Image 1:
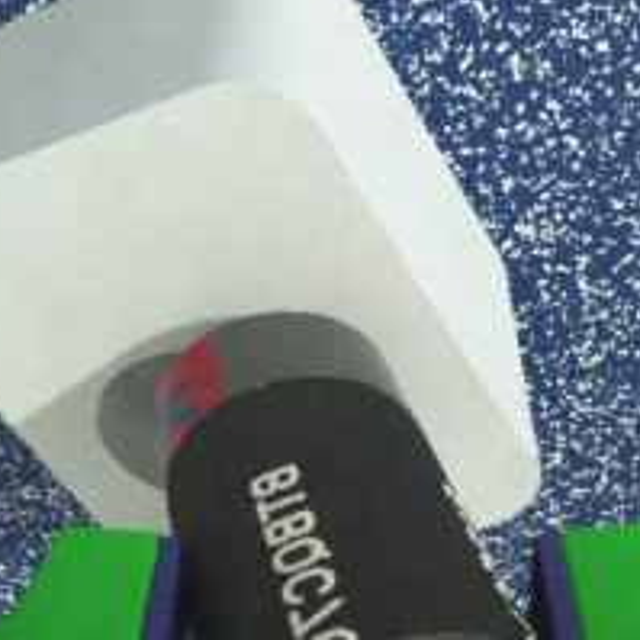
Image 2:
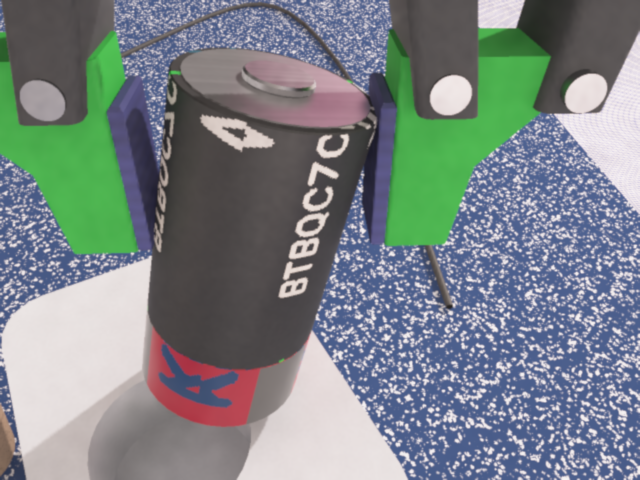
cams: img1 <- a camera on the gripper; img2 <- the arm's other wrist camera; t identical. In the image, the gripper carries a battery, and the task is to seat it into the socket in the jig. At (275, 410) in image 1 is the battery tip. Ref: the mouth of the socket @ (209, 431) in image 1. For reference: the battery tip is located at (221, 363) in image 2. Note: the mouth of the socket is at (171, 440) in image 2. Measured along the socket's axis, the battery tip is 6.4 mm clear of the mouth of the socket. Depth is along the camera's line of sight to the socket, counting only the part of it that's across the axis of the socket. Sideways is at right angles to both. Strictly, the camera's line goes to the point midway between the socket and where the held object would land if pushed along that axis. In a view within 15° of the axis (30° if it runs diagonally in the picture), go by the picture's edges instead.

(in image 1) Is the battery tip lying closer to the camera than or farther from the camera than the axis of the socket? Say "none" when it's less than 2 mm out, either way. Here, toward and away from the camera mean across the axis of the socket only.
closer
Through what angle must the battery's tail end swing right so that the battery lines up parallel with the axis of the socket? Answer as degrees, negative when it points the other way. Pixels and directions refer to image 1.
-12
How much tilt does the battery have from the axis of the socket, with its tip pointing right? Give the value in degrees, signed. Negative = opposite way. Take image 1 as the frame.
-12
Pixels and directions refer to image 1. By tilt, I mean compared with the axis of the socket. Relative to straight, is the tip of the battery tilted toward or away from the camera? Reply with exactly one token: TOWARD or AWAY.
AWAY
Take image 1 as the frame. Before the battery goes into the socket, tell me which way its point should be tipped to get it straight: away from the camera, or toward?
Toward
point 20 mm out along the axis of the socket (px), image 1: (192, 561)
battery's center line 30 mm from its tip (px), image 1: (338, 591)
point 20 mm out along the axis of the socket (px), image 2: (146, 375)
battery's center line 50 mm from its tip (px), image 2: (278, 83)
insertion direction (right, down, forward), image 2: [-0.02, 0.71, 0.71]
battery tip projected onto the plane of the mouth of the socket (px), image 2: (225, 383)
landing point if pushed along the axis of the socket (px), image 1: (278, 371)
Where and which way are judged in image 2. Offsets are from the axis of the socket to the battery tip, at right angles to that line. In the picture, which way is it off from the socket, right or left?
right
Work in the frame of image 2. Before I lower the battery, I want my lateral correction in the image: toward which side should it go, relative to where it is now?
The left.
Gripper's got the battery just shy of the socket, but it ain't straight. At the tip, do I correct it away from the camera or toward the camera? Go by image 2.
Away
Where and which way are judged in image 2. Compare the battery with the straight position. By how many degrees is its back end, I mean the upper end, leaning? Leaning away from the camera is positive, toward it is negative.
+5°
